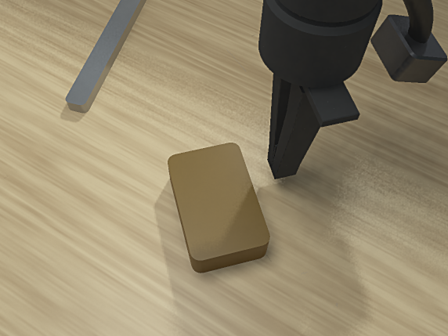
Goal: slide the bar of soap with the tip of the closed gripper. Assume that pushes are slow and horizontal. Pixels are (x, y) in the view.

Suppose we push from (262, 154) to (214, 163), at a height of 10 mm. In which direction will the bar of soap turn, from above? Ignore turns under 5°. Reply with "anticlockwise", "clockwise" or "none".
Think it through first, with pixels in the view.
In the view, it goes mostly left.
The center of mass is at (216, 205).
The push's line passes above the center of mass.
Pushing left, above the center of mass, turns it counterclockwise.
Answer: anticlockwise
